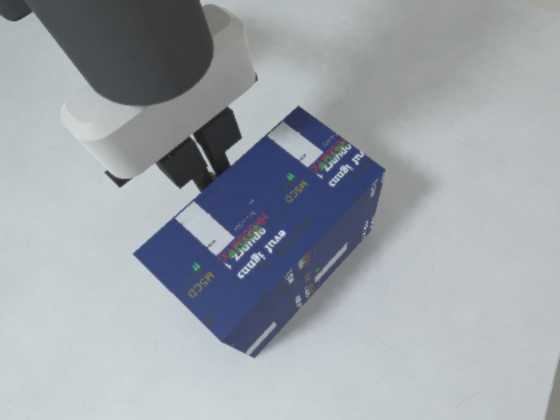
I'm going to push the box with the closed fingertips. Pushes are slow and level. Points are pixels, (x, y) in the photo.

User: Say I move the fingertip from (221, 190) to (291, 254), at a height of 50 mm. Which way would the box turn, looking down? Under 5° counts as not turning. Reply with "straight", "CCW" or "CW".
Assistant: straight
